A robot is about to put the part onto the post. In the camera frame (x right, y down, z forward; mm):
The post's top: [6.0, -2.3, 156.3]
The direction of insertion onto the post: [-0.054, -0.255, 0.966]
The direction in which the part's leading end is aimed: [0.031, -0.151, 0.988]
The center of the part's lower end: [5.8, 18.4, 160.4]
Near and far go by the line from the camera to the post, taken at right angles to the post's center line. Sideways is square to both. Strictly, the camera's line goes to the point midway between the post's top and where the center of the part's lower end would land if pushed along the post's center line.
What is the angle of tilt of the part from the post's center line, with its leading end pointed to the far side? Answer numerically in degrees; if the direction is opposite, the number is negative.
7

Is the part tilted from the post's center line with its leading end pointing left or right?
Right

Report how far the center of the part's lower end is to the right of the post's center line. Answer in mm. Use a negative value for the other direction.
-6.1

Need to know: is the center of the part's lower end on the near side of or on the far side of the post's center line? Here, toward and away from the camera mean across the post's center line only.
Far side
